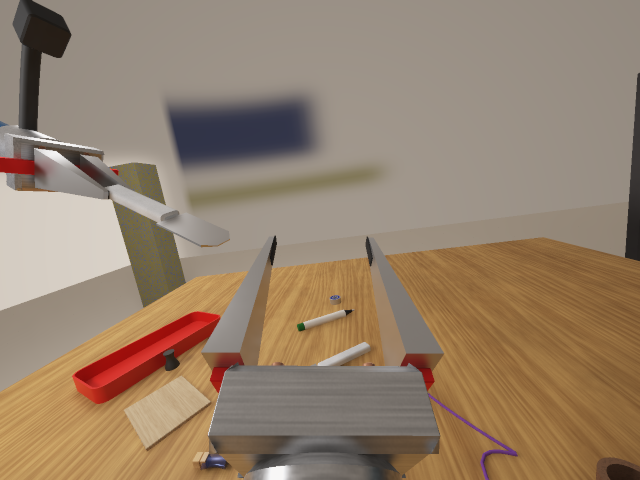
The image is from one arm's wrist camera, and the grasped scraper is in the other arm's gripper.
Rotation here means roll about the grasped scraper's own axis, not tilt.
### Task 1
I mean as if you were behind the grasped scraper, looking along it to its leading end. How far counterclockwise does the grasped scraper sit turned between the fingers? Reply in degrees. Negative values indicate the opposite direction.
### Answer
-18
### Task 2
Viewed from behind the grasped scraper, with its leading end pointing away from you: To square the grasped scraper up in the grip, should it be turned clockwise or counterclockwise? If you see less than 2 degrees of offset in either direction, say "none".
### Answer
Counterclockwise
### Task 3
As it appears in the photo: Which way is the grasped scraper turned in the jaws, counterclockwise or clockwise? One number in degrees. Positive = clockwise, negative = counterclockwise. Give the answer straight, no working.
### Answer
-18
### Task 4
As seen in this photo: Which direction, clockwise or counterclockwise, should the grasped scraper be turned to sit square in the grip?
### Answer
Clockwise
